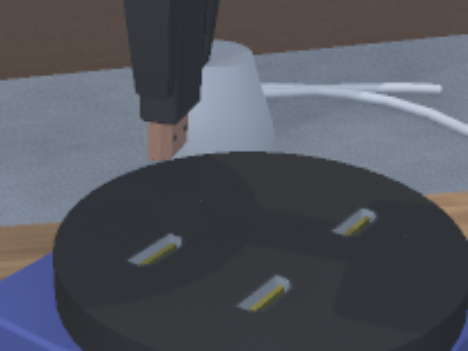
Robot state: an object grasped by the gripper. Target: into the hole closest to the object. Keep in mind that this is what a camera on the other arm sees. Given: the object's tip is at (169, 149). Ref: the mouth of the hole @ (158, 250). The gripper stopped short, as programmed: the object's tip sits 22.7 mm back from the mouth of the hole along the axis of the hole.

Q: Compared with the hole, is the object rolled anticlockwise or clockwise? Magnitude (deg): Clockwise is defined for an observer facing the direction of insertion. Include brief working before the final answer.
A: Across its lower end, its midline runs from (159, 147) to (179, 151)
Matched to the hole, that would run from (161, 146) to (177, 152)
So it's rolled about 18° anticlockwise
Answer: anticlockwise, 18°
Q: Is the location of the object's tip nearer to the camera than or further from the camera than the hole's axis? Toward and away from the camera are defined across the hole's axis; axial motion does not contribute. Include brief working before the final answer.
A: Lower end at (169, 149), hole at (158, 250)
Gap along the axis ≈ 22.7 mm
Pushed straight in, it lands at (169, 240)
Its miss has a component of 9.4 px further from the camera
Scale that way ≈ 2.29 px/mm
Offset = 9.4 / 2.29 = 4.1 mm
Answer: further
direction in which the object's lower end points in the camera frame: [-0.08, 0.92, 0.38]
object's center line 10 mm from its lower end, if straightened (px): (169, 106)
